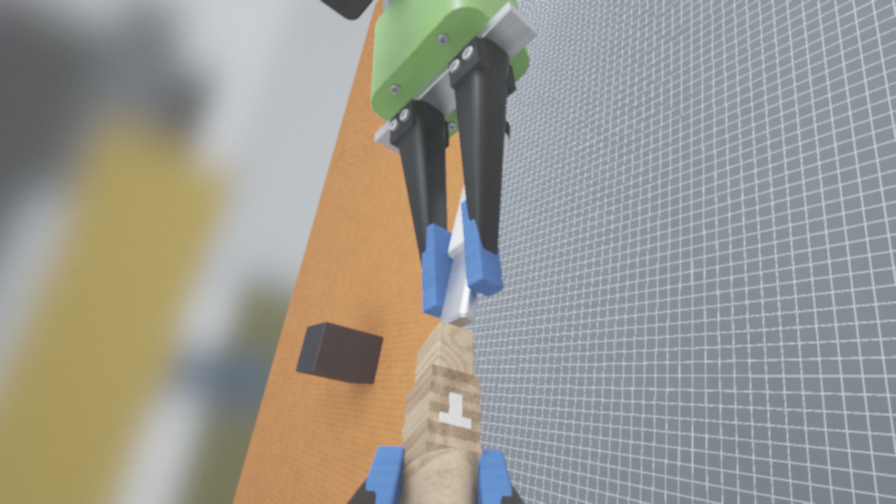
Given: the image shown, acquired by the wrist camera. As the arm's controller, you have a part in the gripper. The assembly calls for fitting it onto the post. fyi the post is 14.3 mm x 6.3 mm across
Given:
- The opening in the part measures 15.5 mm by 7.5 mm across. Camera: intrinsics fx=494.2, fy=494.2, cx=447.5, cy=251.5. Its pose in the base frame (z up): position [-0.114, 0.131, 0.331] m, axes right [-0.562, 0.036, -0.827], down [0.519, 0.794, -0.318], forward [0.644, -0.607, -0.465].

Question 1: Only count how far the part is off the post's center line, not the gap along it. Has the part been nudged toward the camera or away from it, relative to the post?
Away from it
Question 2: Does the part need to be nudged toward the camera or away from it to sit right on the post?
Toward it
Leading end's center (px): [445, 342]
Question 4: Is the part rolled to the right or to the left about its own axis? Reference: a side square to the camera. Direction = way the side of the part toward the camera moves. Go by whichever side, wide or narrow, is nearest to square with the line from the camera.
Right
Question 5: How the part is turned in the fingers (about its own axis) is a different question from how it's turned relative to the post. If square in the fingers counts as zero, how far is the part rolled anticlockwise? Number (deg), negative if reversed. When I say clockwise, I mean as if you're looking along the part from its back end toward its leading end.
-22
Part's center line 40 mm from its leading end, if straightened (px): [420, 463]
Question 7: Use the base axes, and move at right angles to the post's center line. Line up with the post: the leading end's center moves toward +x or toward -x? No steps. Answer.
-x
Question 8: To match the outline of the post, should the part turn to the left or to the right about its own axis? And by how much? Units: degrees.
Right, 19 deg
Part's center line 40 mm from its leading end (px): [438, 465]
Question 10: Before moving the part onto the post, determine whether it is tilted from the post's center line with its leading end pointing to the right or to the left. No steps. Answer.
Left
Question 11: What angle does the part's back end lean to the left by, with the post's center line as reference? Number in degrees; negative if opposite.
-7
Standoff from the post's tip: 5.0 mm
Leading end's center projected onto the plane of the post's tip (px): [447, 329]
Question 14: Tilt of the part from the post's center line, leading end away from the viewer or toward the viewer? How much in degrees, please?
Away, 1 deg
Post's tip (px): [455, 325]
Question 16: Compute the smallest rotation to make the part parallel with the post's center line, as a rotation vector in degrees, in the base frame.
[6, 1, -4]
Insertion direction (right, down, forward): [0.17, -0.71, 0.69]
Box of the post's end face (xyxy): [441, 317, 470, 332]
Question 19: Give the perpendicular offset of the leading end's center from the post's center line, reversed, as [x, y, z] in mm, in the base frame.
[-4.3, 0.2, -0.4]
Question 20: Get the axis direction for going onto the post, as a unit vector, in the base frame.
[-0.02, -0.97, -0.23]
